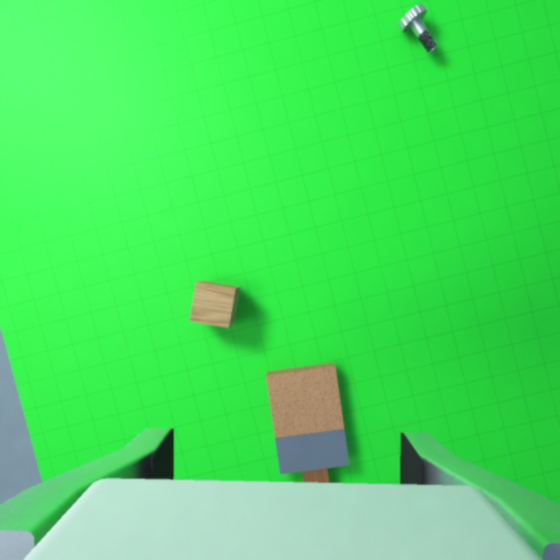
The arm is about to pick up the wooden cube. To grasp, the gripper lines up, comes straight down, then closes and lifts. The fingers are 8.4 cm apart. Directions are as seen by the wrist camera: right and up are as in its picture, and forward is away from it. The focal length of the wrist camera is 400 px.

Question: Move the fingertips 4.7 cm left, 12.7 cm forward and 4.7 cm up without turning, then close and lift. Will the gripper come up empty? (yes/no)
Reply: no
